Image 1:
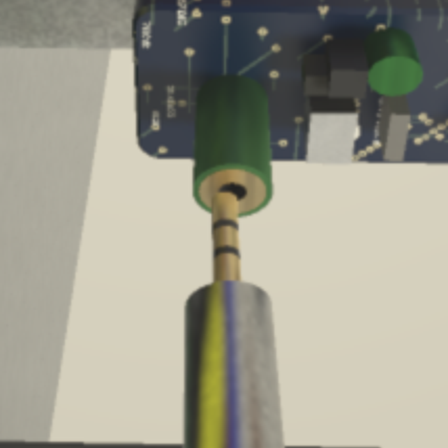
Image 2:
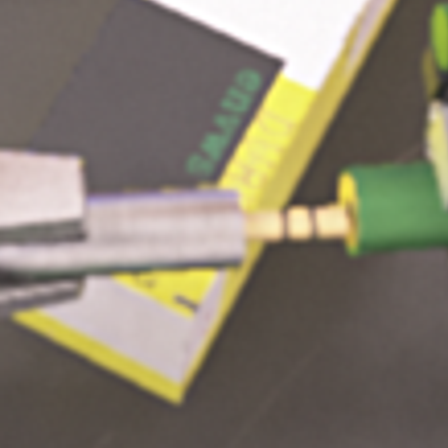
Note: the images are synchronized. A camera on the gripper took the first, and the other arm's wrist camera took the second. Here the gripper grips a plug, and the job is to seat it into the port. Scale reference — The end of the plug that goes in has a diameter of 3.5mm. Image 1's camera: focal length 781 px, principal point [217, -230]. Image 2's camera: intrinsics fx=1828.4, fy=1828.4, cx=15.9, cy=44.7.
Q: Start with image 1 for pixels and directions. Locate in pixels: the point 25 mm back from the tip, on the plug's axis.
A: [232, 416]

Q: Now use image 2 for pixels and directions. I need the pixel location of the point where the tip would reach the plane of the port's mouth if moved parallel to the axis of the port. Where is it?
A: [349, 221]

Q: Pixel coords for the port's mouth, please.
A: [349, 211]

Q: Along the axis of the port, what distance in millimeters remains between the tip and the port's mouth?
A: 0 mm

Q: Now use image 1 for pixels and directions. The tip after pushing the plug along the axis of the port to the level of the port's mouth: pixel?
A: [223, 195]

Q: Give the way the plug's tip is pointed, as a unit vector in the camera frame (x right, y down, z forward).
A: [-0.03, -0.44, 0.90]

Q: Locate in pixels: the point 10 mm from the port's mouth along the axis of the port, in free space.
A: [233, 266]

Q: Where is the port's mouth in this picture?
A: [232, 191]

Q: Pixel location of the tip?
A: [223, 197]

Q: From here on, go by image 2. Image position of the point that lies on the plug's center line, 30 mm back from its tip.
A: [110, 234]

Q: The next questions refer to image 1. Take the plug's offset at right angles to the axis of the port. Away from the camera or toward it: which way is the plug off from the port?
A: away

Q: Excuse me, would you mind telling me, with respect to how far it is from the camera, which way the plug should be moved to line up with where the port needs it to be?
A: Nearer the camera

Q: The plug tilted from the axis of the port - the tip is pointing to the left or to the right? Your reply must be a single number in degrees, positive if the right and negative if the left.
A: -2

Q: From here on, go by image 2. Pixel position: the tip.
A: [347, 221]

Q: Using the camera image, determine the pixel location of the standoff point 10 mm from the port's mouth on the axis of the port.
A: [270, 216]
